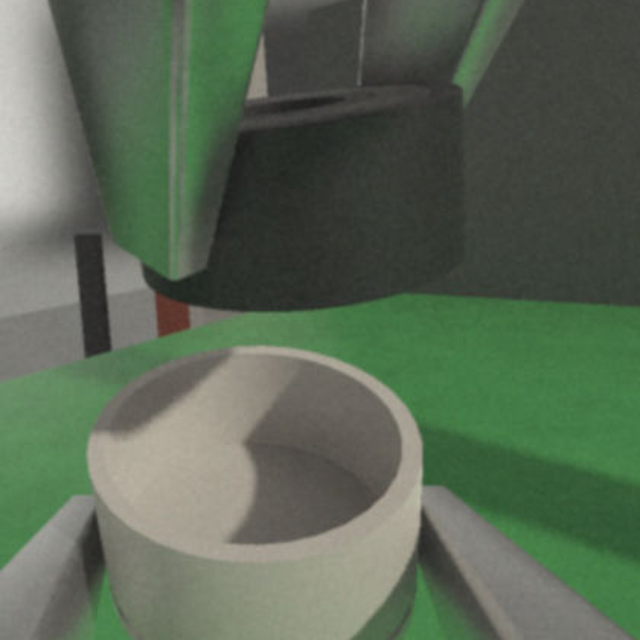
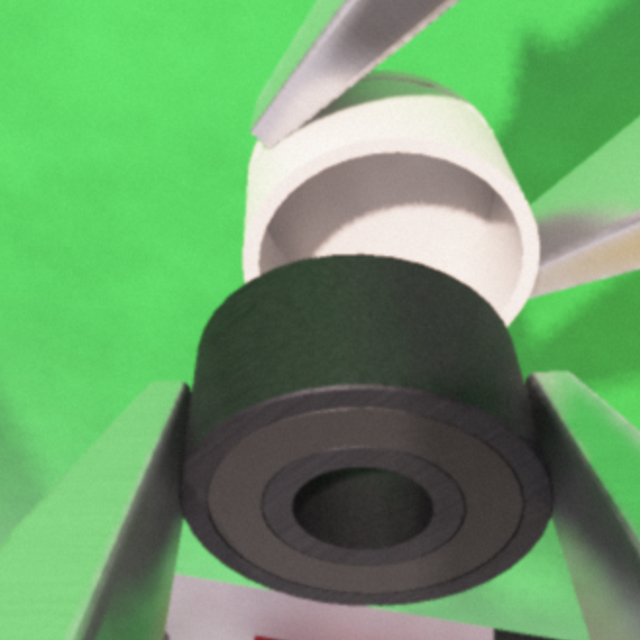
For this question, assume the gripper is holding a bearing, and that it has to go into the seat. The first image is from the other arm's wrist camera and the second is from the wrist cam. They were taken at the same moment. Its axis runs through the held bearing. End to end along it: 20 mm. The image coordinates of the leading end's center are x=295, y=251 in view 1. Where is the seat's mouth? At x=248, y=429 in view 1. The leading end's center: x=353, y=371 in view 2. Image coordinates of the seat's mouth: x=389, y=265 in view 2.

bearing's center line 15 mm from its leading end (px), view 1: x=285, y=145
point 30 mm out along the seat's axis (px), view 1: x=235, y=248
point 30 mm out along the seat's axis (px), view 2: x=415, y=402
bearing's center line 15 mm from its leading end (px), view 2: x=359, y=470
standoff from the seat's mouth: 27.6 mm
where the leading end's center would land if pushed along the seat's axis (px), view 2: x=339, y=250
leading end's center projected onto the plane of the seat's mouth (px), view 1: x=301, y=414
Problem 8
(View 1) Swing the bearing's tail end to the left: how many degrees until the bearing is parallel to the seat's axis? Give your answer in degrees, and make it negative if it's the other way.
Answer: -3
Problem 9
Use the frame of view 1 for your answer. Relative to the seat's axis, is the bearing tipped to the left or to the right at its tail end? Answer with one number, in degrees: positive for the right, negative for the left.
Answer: -3
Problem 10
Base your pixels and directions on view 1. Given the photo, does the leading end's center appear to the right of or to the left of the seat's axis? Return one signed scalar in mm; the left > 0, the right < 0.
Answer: -8.2
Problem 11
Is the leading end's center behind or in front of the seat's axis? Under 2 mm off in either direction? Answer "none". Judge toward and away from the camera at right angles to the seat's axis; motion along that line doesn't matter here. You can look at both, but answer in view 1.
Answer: behind
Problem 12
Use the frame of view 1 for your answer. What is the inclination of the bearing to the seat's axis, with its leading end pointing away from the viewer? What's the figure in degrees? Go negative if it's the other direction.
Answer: -5
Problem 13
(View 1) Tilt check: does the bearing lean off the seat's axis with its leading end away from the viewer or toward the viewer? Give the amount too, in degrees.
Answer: toward, 5 degrees
